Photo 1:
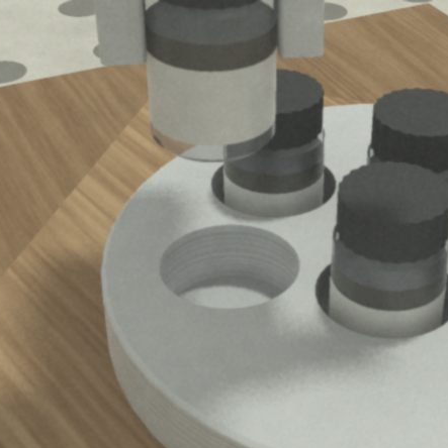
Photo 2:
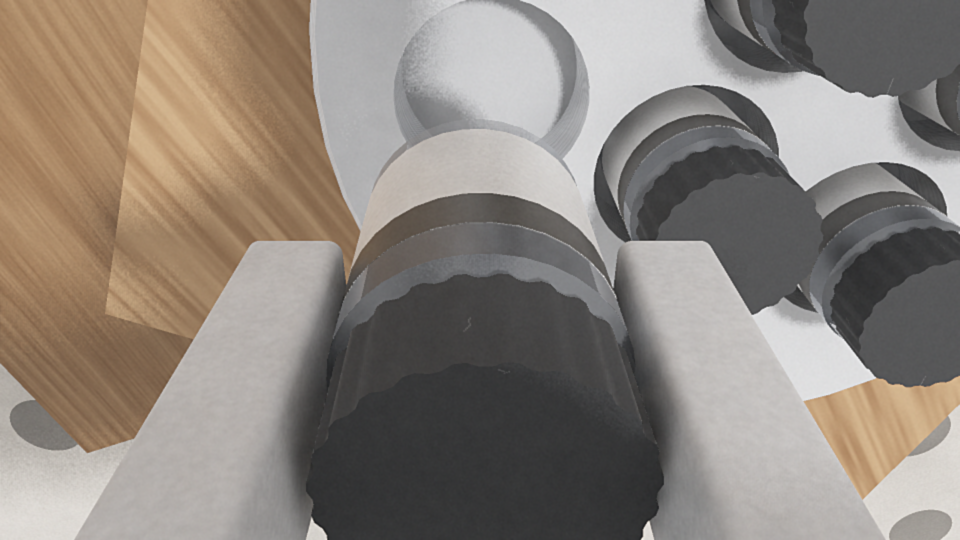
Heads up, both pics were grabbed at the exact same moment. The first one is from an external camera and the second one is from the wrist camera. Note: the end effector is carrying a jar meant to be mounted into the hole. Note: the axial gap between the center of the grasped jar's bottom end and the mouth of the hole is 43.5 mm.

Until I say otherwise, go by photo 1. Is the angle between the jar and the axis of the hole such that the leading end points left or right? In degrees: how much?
0.7° left
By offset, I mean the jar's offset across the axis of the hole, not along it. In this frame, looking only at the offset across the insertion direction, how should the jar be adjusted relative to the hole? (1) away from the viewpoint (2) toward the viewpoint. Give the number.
1
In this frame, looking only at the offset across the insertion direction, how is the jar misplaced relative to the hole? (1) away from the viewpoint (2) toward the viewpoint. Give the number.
2
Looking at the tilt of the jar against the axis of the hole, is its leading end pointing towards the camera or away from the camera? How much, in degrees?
0.2° away
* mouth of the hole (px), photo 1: x=229, y=264
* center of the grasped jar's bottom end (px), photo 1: x=213, y=134
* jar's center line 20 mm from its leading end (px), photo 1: x=211, y=62
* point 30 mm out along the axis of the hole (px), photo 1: x=227, y=172
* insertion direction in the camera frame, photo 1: [-0.03, 0.82, 0.58]
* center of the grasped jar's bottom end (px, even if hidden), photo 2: x=475, y=215
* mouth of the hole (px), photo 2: x=491, y=100
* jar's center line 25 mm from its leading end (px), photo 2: x=478, y=313
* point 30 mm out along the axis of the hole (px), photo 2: x=496, y=157
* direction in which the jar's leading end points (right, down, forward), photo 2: [-0.02, -0.52, 0.85]
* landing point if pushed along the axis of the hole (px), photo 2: x=474, y=118
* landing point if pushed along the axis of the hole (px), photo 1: x=217, y=272
